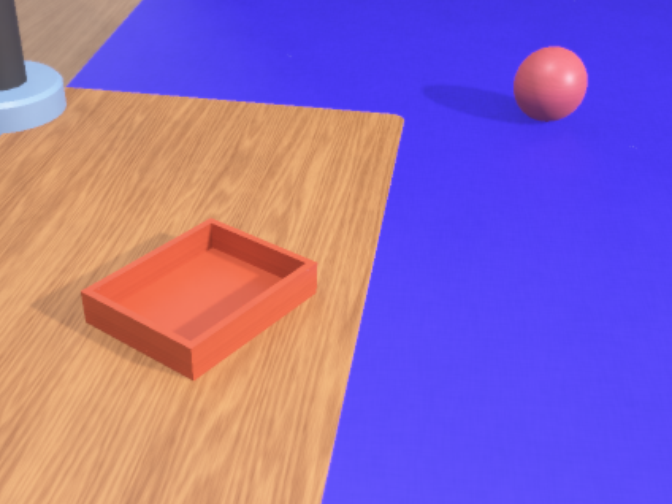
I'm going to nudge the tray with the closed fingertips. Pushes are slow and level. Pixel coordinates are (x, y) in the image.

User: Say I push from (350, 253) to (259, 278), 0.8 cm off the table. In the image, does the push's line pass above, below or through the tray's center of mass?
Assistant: Through it

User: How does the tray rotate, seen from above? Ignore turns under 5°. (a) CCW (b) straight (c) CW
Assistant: b
